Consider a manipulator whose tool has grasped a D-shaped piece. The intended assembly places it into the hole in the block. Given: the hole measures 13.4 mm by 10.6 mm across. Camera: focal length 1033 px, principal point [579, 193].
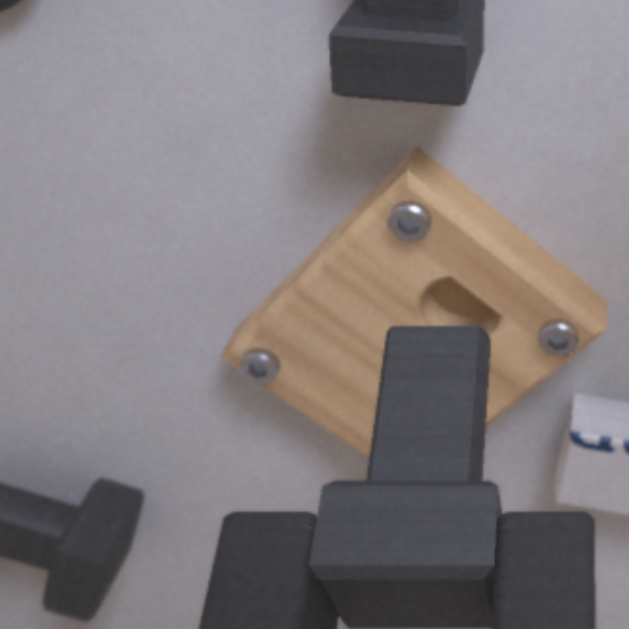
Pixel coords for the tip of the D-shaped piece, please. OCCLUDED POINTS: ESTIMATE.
[438, 341]

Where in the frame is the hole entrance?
[460, 312]

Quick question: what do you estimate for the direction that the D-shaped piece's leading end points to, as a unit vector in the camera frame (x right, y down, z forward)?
[0.00, -0.78, 0.63]

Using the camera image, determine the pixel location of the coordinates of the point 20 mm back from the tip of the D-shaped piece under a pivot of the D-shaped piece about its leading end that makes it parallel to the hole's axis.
[407, 457]

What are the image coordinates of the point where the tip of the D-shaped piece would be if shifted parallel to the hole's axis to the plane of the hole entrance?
[476, 203]

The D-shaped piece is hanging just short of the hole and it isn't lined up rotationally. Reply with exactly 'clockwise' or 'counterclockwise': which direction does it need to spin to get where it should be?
clockwise

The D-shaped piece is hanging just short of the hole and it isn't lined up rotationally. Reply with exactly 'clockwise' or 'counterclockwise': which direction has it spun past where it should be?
counterclockwise

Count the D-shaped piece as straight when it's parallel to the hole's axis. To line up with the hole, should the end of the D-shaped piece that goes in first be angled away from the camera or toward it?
away

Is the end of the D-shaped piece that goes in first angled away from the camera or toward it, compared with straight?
toward

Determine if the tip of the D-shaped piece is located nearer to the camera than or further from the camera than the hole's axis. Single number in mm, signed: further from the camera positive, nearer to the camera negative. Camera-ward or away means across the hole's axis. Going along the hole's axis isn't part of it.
-21
